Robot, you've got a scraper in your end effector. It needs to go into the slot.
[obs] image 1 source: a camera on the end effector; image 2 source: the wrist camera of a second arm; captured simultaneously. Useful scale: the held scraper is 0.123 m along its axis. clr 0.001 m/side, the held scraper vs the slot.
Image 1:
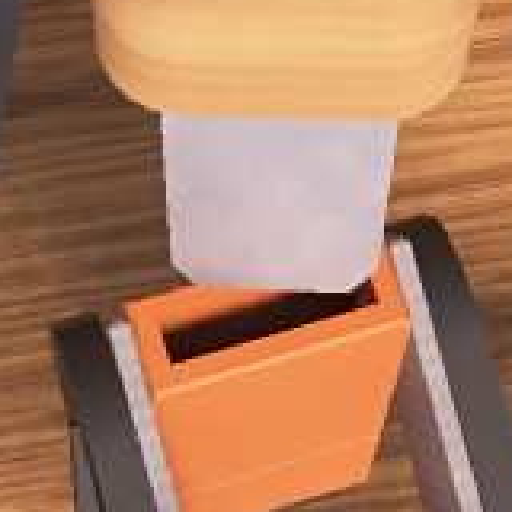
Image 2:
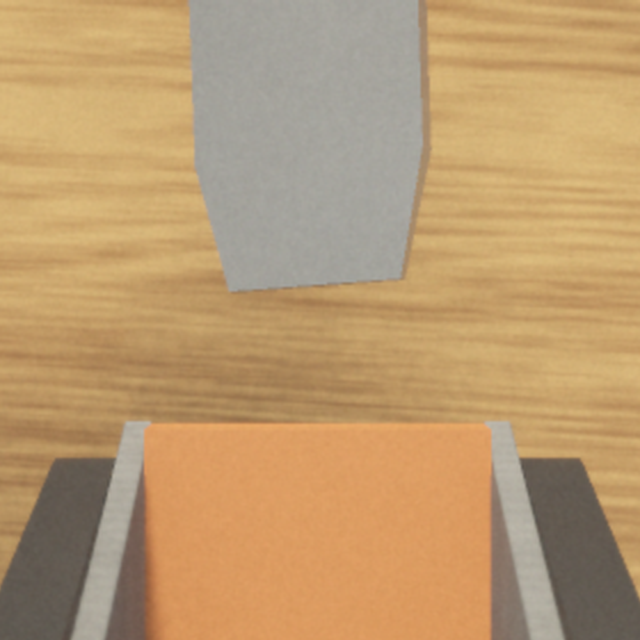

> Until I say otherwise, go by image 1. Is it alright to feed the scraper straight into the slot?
Not yet. Turn the scraper 19 deg counterclockwise, as seen from its rear end. Then guide it straight in.
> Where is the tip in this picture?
(273, 284)
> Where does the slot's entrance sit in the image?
(268, 310)
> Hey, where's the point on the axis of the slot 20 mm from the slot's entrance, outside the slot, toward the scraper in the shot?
(279, 233)
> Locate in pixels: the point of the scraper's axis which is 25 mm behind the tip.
(277, 182)
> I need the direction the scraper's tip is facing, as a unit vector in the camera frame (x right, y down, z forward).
[-0.03, 0.44, 0.90]
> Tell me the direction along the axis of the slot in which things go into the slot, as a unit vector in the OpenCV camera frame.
[-0.06, 0.45, 0.89]
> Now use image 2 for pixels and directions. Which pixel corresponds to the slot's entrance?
(317, 427)
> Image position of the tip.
(316, 285)
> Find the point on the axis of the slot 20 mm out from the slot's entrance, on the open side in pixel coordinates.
(317, 110)
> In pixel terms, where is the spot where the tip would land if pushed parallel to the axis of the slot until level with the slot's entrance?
(316, 426)
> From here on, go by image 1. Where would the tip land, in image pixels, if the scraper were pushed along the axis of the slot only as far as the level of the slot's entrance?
(269, 316)
